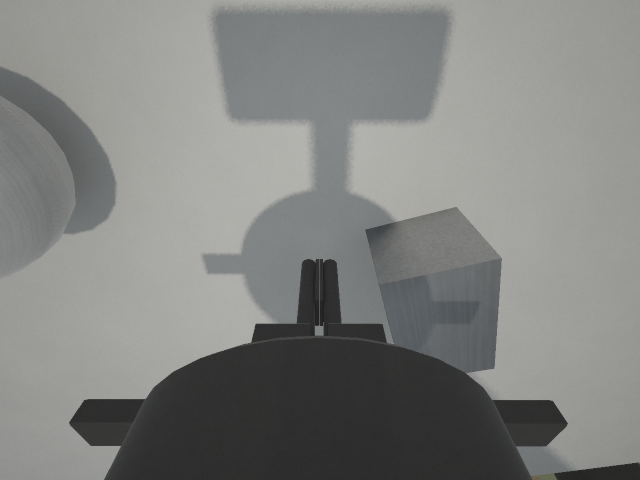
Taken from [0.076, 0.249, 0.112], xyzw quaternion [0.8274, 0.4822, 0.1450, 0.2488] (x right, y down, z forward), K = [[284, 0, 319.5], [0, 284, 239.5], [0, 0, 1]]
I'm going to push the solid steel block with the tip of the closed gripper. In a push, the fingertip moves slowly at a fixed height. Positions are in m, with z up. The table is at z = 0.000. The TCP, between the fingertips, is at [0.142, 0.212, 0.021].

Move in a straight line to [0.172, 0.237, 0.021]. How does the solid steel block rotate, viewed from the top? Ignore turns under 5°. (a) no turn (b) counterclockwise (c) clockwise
c

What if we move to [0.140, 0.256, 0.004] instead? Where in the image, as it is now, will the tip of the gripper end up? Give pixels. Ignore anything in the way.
[408, 202]

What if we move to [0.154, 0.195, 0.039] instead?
[297, 336]

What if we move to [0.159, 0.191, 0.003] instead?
[300, 286]

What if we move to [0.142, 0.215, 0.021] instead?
[326, 267]
